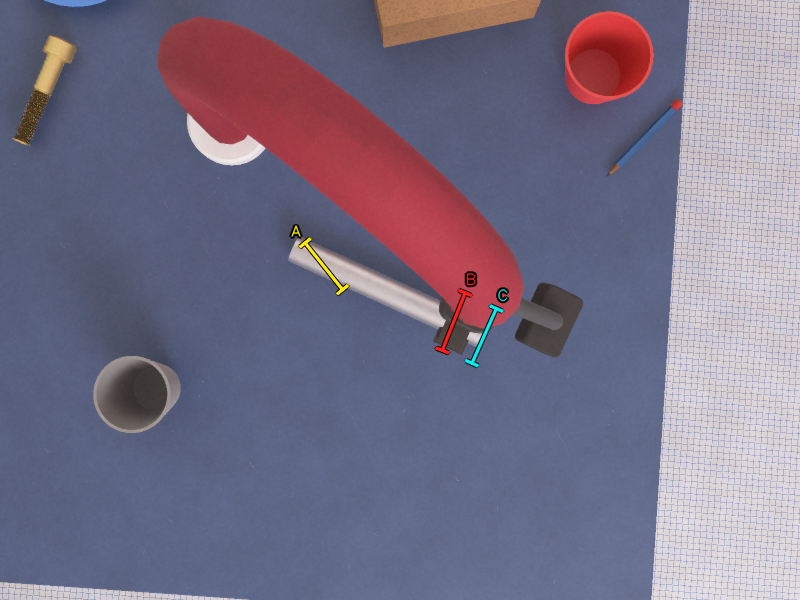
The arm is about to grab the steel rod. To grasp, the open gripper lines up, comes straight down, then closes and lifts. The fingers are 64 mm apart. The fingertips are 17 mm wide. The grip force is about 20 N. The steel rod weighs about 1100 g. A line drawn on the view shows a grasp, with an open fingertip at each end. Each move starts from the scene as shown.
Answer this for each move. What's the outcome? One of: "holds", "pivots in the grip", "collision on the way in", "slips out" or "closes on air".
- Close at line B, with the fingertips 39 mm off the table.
closes on air
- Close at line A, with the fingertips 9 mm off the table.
collision on the way in
